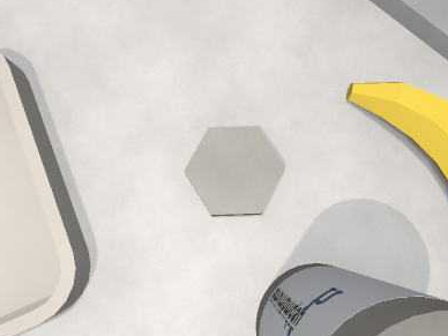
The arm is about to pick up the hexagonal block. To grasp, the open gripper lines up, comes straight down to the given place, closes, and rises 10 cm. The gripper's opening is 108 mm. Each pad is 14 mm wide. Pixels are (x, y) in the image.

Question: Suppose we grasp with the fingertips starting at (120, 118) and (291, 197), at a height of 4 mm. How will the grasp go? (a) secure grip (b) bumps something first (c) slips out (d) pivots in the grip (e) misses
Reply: a
